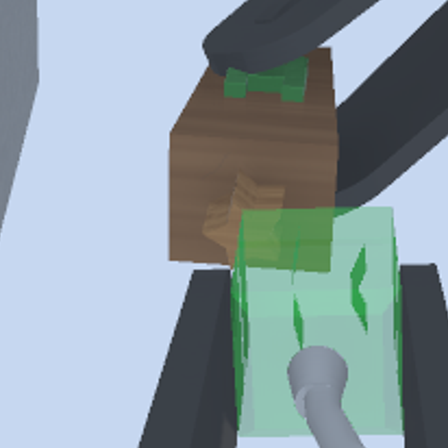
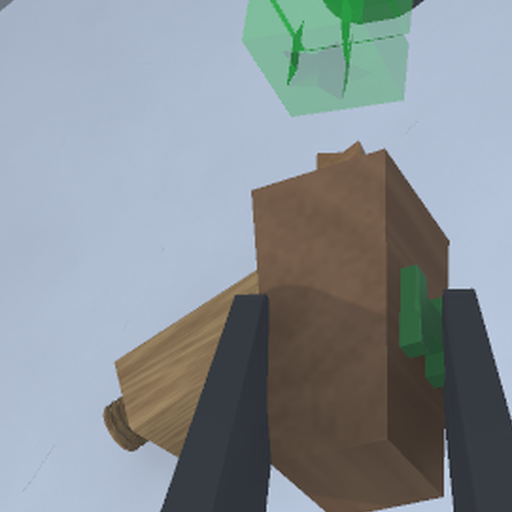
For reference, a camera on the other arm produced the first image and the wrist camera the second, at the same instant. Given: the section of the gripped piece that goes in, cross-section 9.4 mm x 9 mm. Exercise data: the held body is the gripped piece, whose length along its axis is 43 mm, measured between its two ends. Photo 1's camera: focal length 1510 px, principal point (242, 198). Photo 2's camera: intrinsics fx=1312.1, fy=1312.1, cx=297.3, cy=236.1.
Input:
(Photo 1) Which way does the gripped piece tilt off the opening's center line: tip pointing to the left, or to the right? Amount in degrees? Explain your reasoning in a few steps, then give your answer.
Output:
Tip at (244, 237)
30 mm back along its center line: (266, 127)
If it were straight, that would be at (256, 155)
The difference has a component of 8.6 px to the right
At about 7.52 px/mm, that's 8.6 / 7.52 = 1.1 mm
Its back end leans asin(1.1 / 30) = 2° that way, so its tip points to the left
So: Left, 2 degrees

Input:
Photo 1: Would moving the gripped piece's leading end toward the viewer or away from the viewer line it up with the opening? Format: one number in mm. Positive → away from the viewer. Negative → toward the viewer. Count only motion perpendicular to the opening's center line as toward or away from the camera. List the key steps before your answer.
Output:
Photo 1: tip at (244, 237), opening at (319, 274)
Photo 2: tip at (351, 164), opening at (324, 71)
Let g be the gap along the axis, d the offset away from photo 1's camera, and s the offset to the right in photo 1
s ≈ -8.7 mm
In photo 1 it looks 4.0 mm out along the axis: 0.39 g - 0.92 d - 0.06 s = 4.0
In photo 2 it looks 11.1 mm out along the axis: 0.79 g + 0.32 d - 0.52 s = 11.1
Solving: g = 8.4 mm, d = -0.2 mm
So: 0.2

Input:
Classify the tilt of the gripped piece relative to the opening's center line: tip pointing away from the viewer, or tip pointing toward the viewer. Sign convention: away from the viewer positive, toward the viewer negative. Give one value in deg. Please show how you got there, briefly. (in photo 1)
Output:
Tip at (244, 237)
30 mm back along its center line: (266, 127)
If it were straight, that would be at (256, 155)
The difference has a component of 30.0 px toward the viewer
At about 7.16 px/mm, that's 30.0 / 7.16 = 4.2 mm
Its back end leans asin(4.2 / 30) = 8° that way, so its tip points away from the viewer
So: 8
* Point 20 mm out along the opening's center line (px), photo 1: (320, 210)
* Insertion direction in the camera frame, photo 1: [-0.05, 0.34, -0.94]
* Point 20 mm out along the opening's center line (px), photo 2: (307, 208)
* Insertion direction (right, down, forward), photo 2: [0.11, -0.86, 0.50]
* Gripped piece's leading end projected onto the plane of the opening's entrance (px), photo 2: (357, 110)
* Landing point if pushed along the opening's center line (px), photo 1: (240, 265)

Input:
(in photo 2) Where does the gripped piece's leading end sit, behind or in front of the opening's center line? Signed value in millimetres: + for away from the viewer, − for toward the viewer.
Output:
7.3

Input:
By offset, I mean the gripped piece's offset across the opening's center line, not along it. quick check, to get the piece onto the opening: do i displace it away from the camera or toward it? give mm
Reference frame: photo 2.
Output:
toward the camera, 7.3 mm

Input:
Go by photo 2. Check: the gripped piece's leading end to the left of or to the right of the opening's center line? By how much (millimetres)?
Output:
Right, 4.7 mm

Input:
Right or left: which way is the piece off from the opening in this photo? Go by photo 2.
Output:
It's off to the right.
